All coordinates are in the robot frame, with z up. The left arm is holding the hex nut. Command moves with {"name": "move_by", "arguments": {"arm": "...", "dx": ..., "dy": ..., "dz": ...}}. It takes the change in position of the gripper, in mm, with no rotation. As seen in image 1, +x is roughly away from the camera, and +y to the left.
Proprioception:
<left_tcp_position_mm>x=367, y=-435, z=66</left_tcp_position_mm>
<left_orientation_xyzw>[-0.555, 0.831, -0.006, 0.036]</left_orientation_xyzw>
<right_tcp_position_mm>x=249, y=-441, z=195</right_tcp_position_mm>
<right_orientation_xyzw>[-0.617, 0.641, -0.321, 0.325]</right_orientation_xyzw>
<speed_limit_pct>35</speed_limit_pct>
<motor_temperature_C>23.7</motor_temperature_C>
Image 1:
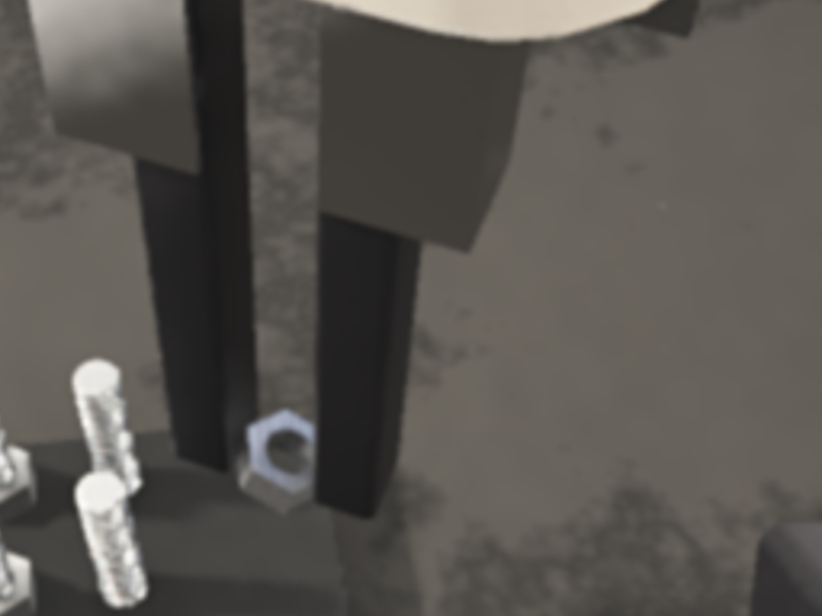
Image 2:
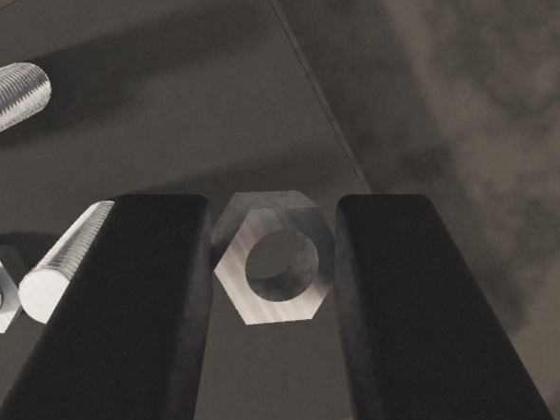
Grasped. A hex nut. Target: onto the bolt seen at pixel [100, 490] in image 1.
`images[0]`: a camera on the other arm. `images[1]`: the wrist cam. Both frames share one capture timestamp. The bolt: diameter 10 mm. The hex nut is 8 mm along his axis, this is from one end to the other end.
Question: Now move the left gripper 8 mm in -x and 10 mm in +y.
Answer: {"name": "move_by", "arguments": {"arm": "left", "dx": -8, "dy": 10, "dz": 0}}

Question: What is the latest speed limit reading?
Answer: 35%

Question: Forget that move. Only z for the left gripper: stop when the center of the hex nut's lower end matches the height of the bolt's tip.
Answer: {"name": "move_by", "arguments": {"arm": "left", "dx": 0, "dy": 0, "dz": -7}}
